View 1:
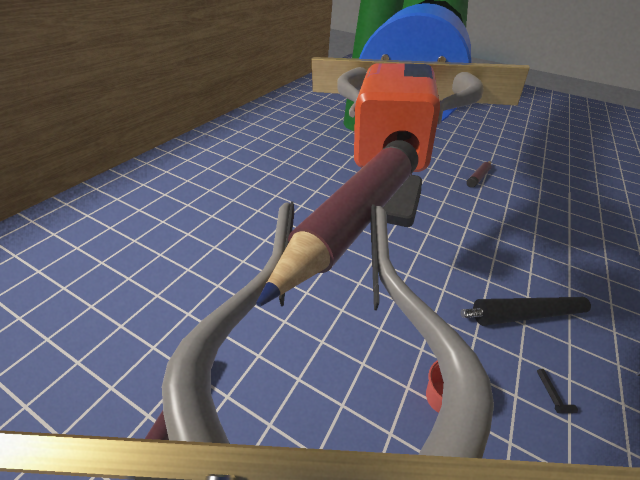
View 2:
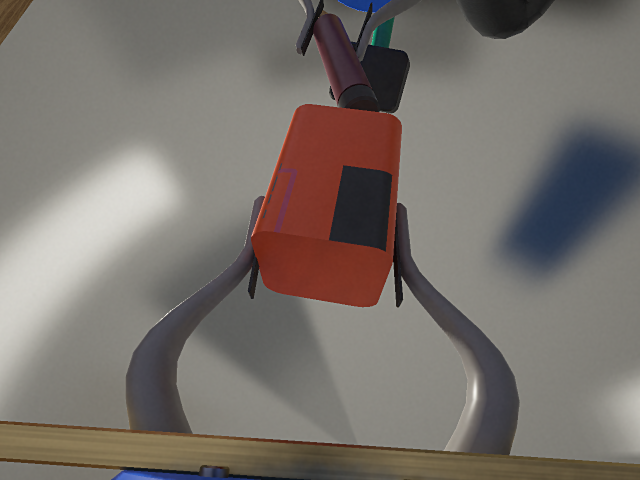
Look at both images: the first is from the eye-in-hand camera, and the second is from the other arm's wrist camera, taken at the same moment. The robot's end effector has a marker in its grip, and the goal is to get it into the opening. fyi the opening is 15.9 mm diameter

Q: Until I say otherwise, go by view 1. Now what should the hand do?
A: Tilt the marker's rear end 20° right and 3° farther from the camera, pivoting on its leading end. Shift the marker 3.9 mm farther from the camera. Then guide it straight in.
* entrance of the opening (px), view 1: x=401, y=147
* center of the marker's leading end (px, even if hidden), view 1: x=401, y=157
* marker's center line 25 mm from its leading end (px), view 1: x=374, y=185
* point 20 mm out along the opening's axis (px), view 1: x=399, y=169
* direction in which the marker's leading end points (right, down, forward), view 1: [0.53, -0.53, 0.66]
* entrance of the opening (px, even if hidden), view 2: x=357, y=137
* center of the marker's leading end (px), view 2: x=361, y=114
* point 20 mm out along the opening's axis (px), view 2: x=363, y=100
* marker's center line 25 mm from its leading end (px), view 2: x=346, y=77
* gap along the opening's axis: 17.1 mm
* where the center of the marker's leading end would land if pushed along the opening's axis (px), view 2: x=356, y=146
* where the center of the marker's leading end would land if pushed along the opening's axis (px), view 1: x=402, y=139
